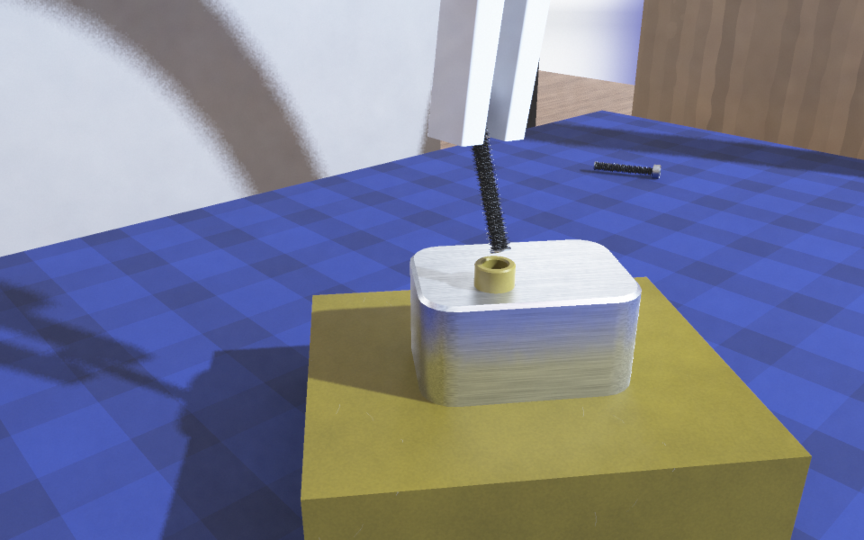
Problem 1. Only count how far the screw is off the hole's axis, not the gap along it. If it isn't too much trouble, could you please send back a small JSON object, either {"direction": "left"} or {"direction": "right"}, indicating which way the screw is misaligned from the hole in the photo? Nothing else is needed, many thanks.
{"direction": "right"}
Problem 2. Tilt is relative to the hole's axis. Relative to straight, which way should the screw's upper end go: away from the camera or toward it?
Its upper end should go toward the camera.
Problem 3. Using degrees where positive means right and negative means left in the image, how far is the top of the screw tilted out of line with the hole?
-13°
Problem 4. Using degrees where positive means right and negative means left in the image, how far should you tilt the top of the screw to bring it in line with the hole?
13°
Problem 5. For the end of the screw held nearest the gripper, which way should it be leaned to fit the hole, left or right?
right
